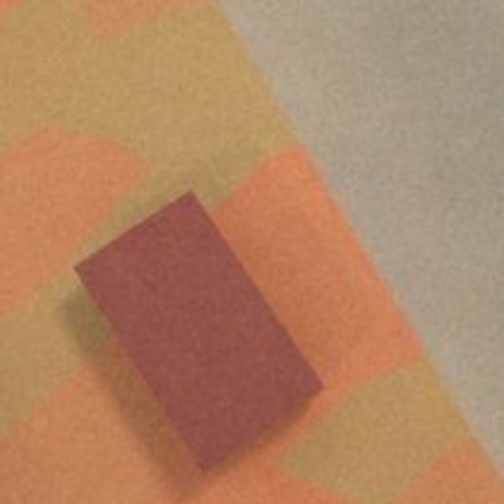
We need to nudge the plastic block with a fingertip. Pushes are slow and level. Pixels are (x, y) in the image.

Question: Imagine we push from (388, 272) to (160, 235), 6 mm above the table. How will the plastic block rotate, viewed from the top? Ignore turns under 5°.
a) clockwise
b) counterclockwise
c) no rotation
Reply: b
